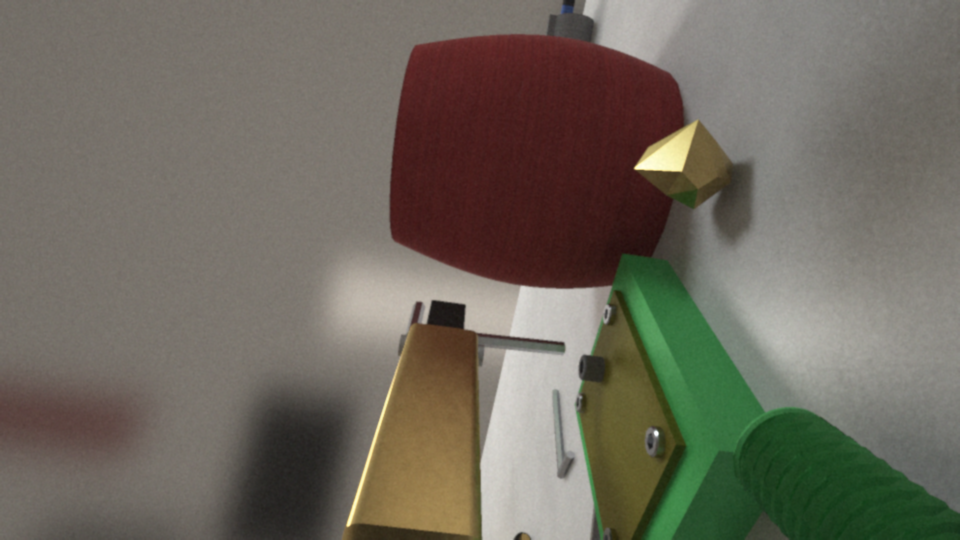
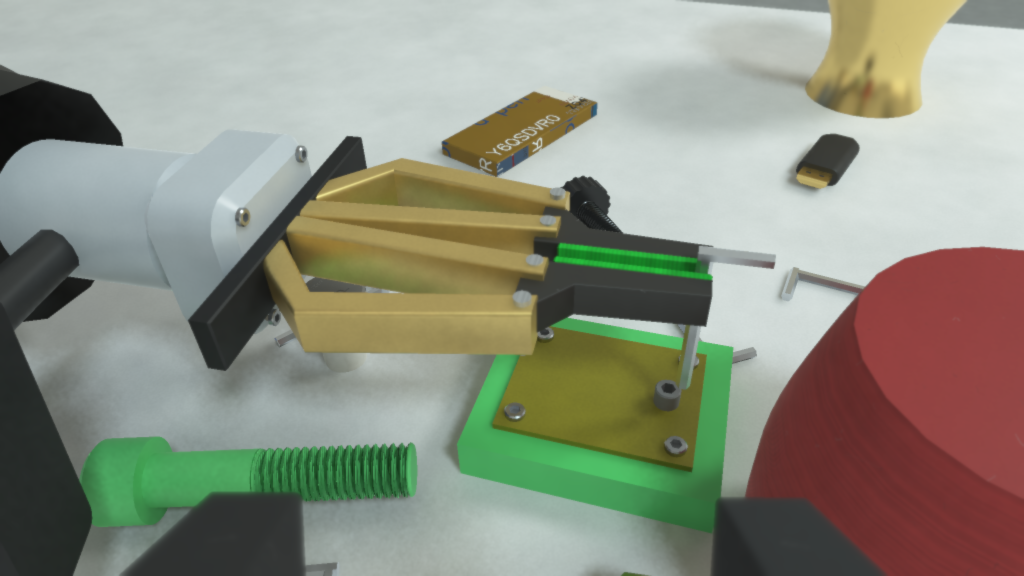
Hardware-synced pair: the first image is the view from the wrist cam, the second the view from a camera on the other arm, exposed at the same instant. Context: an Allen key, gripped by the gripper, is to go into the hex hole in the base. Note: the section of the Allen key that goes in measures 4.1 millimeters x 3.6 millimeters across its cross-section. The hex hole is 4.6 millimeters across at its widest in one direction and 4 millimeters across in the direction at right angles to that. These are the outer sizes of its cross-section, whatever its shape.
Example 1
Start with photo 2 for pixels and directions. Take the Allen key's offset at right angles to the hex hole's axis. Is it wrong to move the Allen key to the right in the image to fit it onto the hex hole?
Yes
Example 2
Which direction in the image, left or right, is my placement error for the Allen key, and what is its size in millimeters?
Right, 3.9 mm
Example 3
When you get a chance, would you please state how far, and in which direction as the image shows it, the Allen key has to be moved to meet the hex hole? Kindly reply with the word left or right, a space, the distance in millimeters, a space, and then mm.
left 3.9 mm
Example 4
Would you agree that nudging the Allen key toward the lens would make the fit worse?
Yes
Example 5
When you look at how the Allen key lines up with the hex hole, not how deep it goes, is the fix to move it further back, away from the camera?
Yes
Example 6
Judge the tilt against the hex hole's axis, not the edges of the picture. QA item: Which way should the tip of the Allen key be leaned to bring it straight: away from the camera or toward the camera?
The tip should be leaned 2° away from the camera.
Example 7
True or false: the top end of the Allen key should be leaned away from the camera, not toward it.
False
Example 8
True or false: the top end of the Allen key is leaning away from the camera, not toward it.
True
